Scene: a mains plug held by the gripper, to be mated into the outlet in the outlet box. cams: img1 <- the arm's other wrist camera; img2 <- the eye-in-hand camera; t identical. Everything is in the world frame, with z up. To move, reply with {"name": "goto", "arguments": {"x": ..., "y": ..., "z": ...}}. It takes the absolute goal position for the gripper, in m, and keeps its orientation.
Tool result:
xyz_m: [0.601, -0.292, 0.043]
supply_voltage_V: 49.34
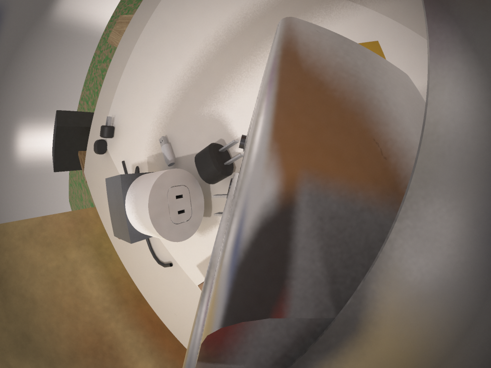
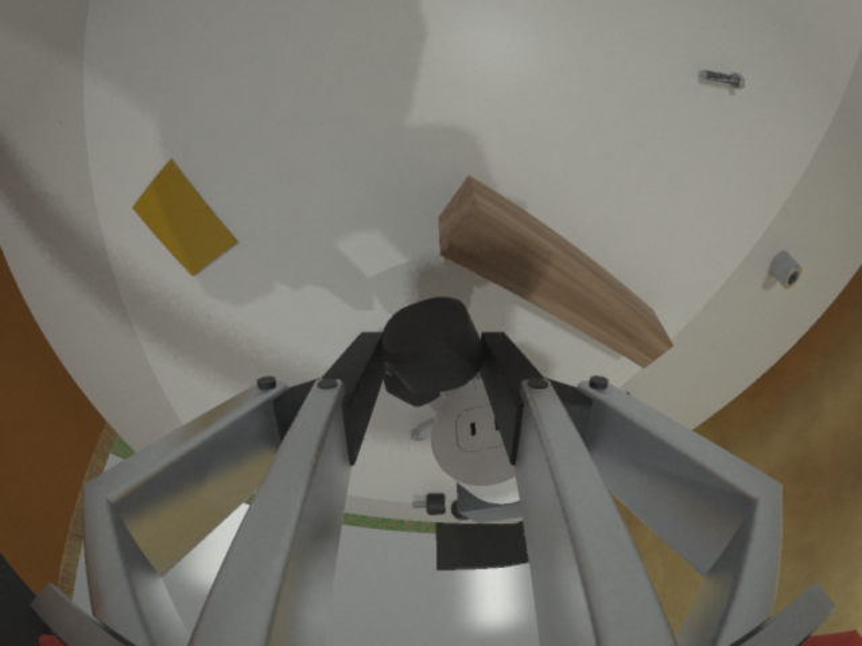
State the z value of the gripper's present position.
0.043
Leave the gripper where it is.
{"name": "goto", "arguments": {"x": 0.601, "y": -0.292, "z": 0.043}}
